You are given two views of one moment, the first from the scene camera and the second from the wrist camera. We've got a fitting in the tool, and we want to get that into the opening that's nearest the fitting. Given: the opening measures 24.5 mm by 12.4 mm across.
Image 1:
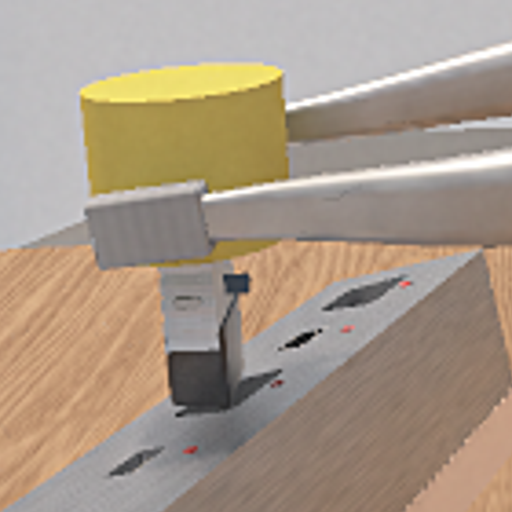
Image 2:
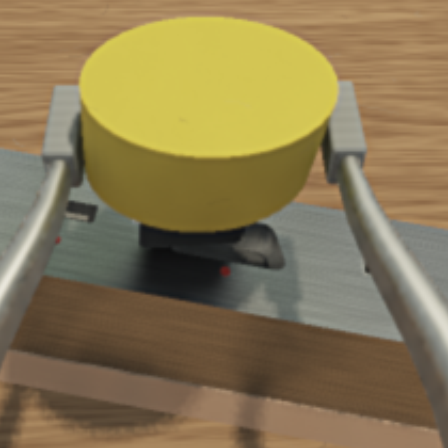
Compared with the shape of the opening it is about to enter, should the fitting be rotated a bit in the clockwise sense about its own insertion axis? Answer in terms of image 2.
Yes

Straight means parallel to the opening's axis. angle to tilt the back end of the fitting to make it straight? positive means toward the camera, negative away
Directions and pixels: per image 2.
-12.3°

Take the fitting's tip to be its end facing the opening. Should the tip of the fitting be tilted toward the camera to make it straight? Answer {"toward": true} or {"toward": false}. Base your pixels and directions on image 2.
{"toward": true}

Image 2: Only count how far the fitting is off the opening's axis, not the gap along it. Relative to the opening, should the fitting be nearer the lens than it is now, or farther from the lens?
Farther

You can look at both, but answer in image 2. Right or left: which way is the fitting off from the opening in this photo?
It's off to the left.
